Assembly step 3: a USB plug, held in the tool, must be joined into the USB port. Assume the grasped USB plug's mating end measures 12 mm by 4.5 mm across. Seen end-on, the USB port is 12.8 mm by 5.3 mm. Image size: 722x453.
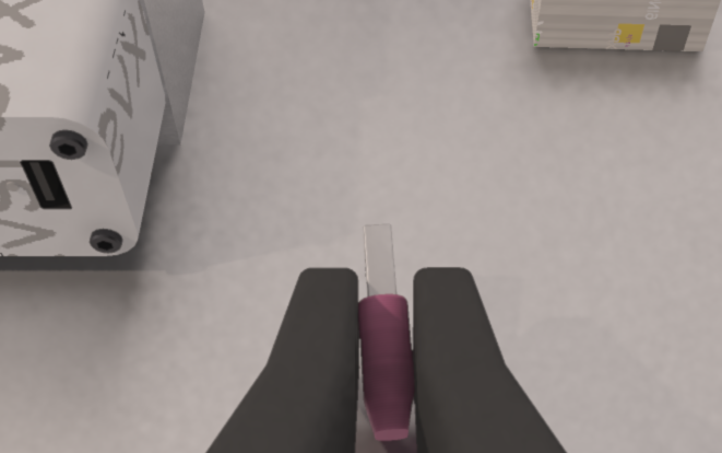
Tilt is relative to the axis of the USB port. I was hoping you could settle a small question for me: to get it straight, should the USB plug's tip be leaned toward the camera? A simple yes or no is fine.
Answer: No
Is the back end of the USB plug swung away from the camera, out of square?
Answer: Yes
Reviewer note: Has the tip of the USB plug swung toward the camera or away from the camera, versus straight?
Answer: The tip has swung 14° toward the camera.
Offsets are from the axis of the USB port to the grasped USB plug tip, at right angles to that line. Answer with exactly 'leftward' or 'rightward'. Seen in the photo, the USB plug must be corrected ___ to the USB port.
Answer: leftward
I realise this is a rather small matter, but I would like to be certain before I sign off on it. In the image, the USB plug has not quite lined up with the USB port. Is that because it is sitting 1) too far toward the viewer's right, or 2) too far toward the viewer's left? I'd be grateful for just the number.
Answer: 1
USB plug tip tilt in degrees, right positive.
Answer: -7
